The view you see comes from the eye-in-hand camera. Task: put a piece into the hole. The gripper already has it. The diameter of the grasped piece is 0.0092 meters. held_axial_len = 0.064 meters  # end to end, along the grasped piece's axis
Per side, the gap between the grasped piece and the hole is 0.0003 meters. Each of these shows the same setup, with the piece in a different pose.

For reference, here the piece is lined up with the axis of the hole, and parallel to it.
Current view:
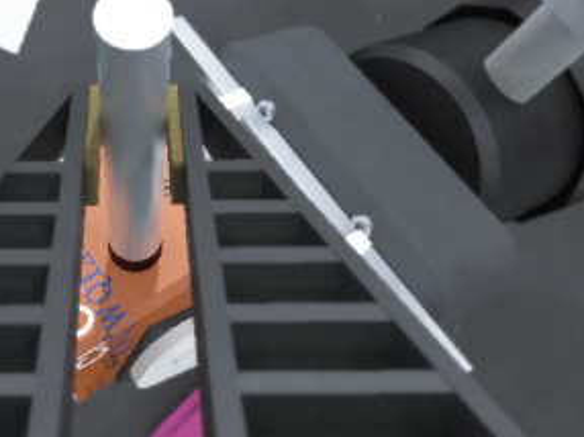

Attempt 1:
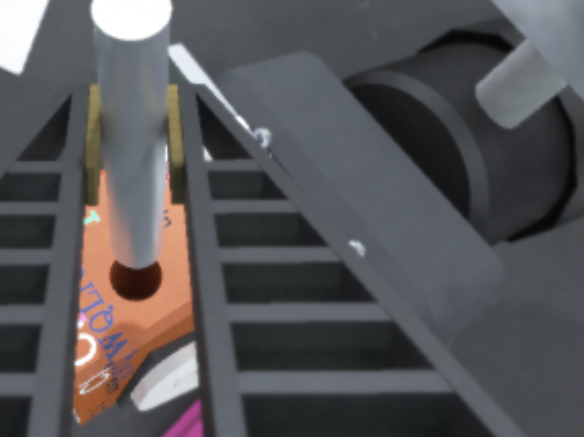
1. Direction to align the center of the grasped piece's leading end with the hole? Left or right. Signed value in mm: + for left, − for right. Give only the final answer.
0.2
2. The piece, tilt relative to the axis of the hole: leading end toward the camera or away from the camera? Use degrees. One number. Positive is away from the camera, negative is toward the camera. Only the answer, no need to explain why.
-2.3
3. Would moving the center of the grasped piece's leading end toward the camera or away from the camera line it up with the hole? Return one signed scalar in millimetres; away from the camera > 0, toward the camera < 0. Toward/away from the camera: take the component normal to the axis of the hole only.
-0.1
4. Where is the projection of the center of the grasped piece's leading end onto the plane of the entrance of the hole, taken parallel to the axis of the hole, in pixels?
(136, 274)
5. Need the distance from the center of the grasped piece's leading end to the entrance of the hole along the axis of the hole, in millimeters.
14.8 mm

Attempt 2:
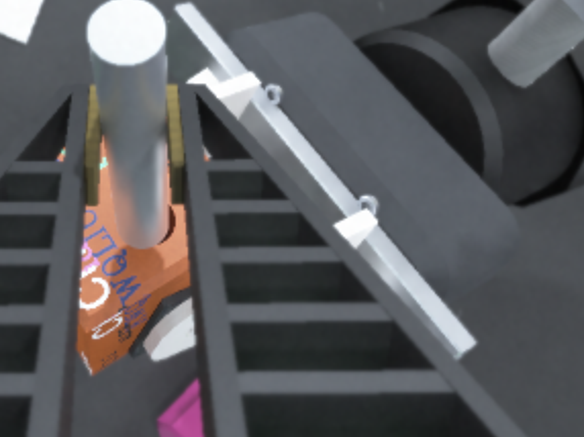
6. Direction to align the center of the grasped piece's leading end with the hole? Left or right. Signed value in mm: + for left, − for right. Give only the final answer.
-1.2
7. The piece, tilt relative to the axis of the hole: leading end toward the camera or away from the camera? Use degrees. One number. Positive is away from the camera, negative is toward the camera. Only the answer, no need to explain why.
3.7
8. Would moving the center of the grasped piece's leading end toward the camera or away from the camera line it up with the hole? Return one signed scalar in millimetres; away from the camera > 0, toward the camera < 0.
3.2
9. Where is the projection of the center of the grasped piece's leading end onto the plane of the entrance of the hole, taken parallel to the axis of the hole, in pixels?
(142, 236)
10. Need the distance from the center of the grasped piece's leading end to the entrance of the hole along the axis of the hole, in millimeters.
6.0 mm

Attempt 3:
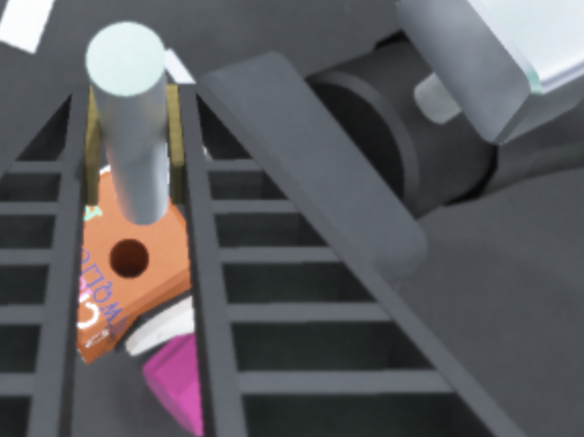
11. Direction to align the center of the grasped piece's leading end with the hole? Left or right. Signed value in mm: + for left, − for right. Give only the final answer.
3.0
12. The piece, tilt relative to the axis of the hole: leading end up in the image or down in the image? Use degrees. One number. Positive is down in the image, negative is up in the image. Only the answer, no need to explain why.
-4.4
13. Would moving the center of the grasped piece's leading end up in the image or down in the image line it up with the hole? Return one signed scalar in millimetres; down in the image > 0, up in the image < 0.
-7.5
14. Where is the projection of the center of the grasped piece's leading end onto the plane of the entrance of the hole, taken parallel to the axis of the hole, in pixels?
(142, 290)
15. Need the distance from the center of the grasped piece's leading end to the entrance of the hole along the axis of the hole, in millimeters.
64.2 mm

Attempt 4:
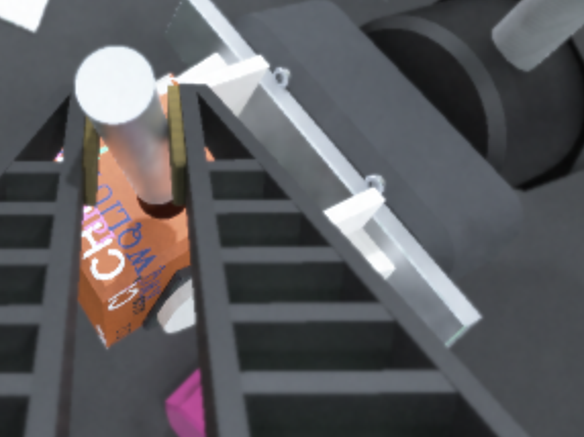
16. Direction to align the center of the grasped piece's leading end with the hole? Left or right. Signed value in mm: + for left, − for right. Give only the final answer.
-1.2
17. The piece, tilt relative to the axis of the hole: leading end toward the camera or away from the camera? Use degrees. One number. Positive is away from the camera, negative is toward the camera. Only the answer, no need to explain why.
17.0
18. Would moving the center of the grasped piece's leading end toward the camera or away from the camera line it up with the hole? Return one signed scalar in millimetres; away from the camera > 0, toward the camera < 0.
0.7
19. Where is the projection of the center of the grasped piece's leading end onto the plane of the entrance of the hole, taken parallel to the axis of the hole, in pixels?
(156, 198)
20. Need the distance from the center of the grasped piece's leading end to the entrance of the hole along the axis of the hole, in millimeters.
7.9 mm
